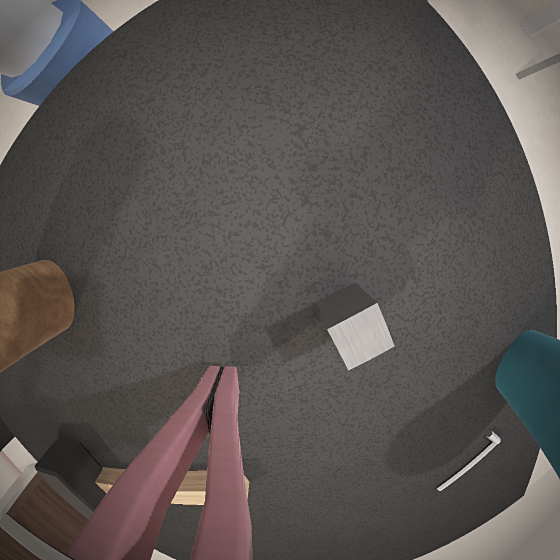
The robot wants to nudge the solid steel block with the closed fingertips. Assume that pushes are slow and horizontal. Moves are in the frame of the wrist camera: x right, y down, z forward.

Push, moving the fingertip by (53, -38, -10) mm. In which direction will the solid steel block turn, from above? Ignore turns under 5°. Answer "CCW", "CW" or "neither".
CW
